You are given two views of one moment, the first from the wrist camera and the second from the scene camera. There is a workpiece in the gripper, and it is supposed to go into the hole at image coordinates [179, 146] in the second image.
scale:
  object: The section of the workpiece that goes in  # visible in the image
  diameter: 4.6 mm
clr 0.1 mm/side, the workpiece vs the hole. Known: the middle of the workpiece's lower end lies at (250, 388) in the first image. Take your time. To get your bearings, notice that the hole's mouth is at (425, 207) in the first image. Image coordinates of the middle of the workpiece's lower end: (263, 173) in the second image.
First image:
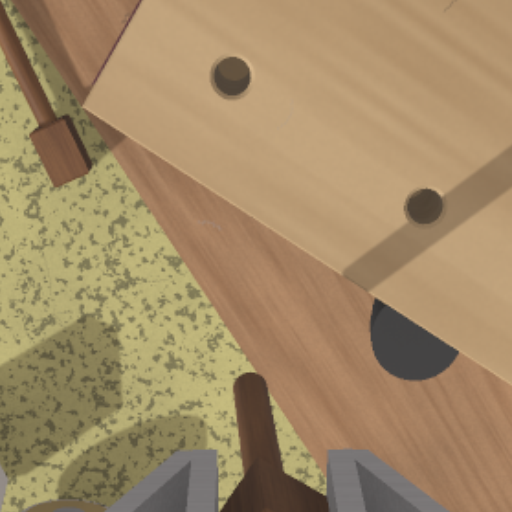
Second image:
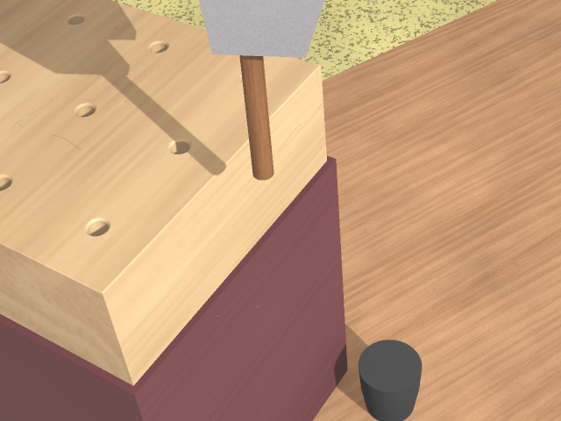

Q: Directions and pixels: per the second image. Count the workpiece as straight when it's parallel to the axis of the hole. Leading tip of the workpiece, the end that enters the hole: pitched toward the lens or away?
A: Toward the lens
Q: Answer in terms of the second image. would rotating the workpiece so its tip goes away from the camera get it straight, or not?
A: yes
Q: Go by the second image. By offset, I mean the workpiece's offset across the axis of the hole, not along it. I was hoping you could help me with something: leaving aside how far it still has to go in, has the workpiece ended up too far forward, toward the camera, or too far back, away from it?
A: forward
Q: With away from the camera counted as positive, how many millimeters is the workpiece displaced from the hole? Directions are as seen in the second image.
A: -26.6 mm
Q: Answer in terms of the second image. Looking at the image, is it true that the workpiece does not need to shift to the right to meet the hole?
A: Yes
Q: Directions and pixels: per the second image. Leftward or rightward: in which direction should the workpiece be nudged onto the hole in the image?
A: Leftward
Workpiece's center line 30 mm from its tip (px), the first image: (264, 479)
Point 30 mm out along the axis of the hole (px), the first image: (458, 258)
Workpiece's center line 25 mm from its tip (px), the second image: (253, 75)
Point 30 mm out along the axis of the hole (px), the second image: (158, 43)
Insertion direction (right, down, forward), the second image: [0.08, 0.70, 0.71]
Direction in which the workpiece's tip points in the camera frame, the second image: [0.07, 0.74, 0.67]
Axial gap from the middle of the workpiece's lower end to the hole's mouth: 11.1 mm
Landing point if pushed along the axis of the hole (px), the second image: (268, 210)
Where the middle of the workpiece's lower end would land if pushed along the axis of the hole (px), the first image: (250, 362)
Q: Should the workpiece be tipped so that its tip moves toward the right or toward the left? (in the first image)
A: Its tip should move toward the right.
